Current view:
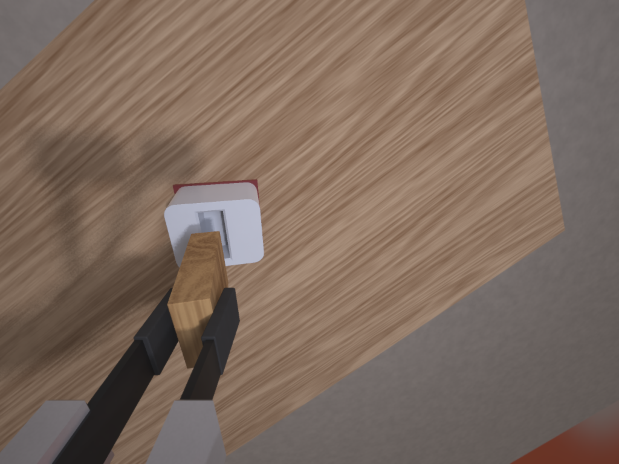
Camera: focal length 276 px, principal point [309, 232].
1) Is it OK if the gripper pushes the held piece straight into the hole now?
Yes. It's lined up and straight, so guide it straight in.
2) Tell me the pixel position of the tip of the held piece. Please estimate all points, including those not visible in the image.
[210, 259]
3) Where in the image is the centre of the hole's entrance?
[214, 237]
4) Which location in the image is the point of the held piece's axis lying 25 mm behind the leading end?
[207, 278]
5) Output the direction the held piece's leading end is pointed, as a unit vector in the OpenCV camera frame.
[-0.22, -0.45, 0.87]
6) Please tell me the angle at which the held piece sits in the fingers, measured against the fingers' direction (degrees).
13.0
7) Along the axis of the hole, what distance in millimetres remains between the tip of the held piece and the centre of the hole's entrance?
37.4 mm
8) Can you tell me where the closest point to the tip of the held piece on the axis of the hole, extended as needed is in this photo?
[210, 259]
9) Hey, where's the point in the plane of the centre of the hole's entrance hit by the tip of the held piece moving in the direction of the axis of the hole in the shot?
[214, 237]
